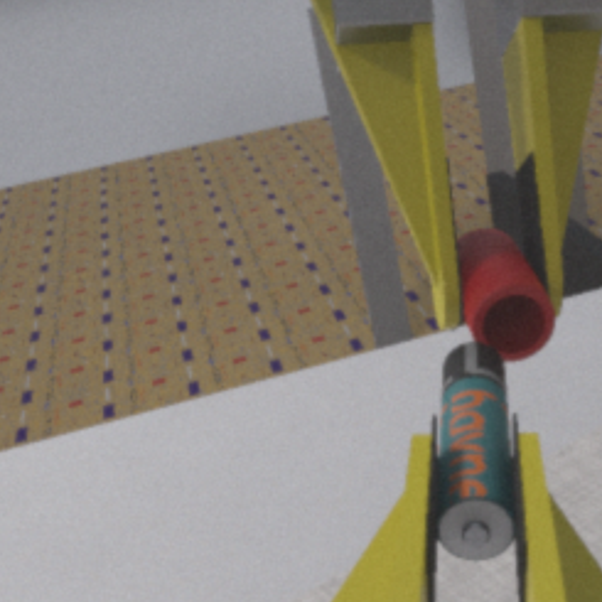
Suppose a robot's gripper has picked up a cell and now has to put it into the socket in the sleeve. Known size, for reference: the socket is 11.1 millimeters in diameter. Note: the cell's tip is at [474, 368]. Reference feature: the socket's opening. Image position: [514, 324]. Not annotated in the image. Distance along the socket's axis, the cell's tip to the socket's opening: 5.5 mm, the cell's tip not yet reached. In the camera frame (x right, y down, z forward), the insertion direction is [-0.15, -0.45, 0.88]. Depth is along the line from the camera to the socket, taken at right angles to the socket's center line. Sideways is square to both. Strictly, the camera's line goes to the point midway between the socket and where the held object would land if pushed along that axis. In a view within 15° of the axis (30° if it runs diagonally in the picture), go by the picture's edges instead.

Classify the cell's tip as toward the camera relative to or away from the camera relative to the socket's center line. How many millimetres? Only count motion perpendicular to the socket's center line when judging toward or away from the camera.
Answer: Away, 1.4 mm
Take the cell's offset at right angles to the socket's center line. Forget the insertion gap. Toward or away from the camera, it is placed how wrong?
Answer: Too far away from the camera
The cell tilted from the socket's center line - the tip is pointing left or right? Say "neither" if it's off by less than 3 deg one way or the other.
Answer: Right
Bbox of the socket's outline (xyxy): [482, 294, 545, 353]
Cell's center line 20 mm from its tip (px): [474, 432]
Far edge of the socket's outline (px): [525, 350]
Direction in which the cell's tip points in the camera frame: [0.03, -0.46, 0.89]
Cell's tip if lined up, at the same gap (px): [521, 338]
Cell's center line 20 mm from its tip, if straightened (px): [498, 430]
